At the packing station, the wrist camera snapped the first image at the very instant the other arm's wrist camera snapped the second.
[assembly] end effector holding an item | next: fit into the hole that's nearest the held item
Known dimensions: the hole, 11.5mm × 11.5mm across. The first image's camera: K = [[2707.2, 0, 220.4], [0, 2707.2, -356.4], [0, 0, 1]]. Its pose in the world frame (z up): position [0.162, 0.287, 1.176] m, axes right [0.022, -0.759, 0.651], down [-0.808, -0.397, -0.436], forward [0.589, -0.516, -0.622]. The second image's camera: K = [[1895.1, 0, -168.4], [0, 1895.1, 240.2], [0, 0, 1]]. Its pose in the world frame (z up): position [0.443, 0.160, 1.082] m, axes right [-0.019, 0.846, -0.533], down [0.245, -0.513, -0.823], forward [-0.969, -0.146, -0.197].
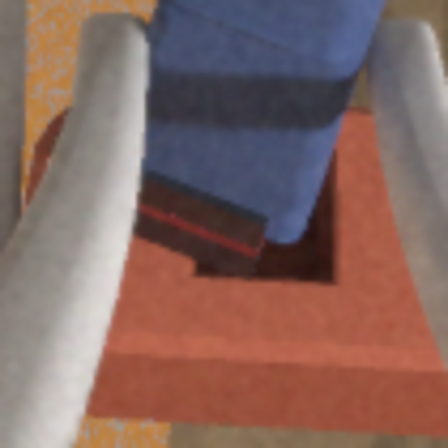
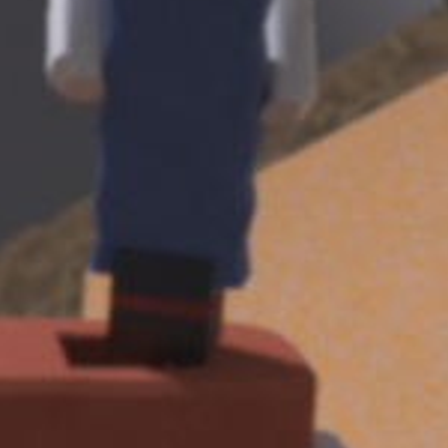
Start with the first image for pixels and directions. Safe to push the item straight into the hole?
No. Turn the item 20° counterclockwise, as seen from its back end. Shift the item 4.2 mm right and 1.5 mm away from the camera. Then guide it straight in.
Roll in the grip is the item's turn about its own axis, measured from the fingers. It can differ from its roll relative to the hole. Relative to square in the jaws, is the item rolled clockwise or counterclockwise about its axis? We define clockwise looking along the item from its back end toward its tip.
clockwise
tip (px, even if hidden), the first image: (211, 208)
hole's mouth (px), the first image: (264, 210)
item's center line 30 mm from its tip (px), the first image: (258, 35)
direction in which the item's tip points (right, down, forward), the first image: [-0.12, 0.59, 0.80]
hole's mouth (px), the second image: (121, 350)
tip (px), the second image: (164, 348)
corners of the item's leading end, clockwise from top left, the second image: (127, 329), (218, 341), (203, 368), (108, 355)
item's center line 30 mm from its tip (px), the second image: (185, 58)
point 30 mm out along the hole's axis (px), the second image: (136, 60)
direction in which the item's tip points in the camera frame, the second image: [-0.03, 0.97, 0.25]
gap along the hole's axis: 0.2 mm
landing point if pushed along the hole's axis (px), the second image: (164, 350)
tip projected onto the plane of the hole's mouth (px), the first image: (210, 209)
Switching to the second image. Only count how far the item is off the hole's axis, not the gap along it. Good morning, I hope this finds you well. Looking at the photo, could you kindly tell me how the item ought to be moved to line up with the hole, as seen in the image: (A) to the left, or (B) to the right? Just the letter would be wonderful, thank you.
A
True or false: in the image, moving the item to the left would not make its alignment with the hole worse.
True
